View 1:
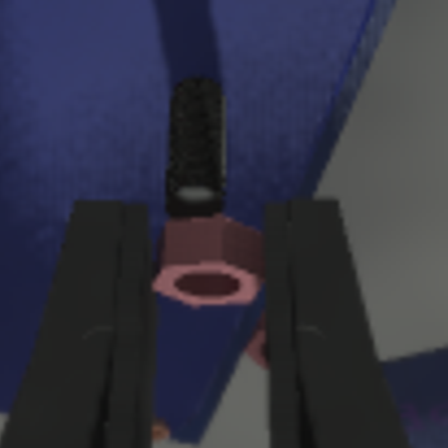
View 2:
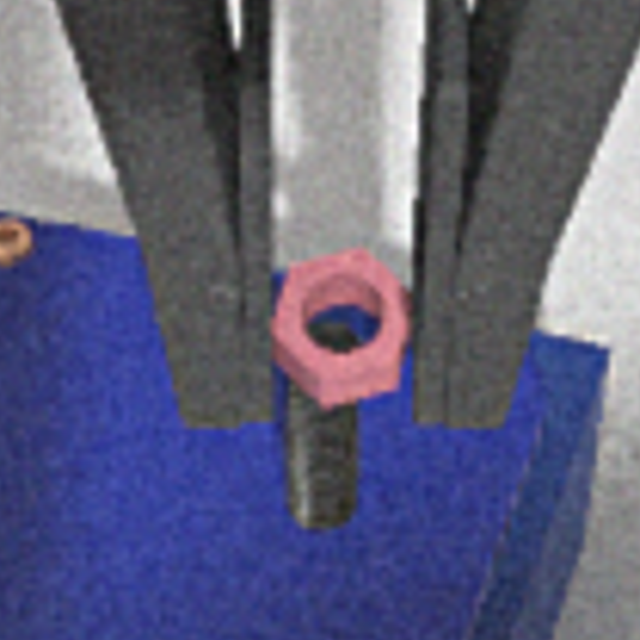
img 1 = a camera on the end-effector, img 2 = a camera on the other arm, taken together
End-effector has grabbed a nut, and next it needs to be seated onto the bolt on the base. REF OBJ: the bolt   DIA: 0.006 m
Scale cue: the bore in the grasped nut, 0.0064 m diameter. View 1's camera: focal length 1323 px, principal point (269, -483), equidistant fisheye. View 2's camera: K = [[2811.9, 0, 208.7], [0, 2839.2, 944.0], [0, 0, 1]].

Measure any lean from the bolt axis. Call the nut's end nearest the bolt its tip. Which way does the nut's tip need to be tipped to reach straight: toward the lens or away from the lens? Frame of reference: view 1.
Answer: Away from the lens, by 20°.
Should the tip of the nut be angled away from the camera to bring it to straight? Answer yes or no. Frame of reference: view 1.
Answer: yes
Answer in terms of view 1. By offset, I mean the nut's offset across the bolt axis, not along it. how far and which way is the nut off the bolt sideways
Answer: 2 mm right
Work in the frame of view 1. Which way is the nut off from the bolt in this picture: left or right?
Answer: right
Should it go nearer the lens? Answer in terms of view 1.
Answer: Yes
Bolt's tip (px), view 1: (194, 208)
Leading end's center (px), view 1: (209, 238)
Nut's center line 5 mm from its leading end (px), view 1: (208, 283)
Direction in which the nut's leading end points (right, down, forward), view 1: [0.01, -0.54, 0.84]
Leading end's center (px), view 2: (343, 342)
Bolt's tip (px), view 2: (324, 346)
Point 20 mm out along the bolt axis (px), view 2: (328, 143)
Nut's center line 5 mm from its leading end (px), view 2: (343, 314)
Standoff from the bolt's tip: 0.002 m
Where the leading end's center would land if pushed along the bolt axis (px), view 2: (343, 364)
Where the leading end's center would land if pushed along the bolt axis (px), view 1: (210, 222)
